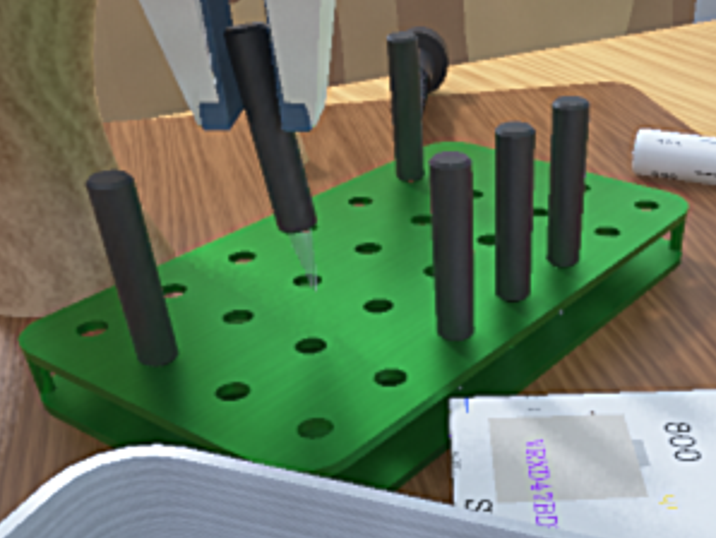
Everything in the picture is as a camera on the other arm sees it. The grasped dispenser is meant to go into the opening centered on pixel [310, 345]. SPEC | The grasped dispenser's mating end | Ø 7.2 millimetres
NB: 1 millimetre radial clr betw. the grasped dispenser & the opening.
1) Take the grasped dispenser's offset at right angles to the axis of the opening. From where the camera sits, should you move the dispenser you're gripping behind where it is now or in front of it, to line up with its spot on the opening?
In front
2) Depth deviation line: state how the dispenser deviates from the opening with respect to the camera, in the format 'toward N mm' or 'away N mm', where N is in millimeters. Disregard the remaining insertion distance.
away 14.4 mm
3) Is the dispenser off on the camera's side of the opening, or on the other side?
the other side
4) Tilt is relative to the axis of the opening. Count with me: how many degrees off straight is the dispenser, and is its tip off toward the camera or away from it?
6 degrees, toward the camera.
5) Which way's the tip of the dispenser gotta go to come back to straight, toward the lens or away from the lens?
Away
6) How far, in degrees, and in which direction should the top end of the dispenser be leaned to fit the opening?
7° to the right
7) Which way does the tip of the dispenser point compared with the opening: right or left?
Right
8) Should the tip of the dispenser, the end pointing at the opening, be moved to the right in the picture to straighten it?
No
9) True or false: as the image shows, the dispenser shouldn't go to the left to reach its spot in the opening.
False
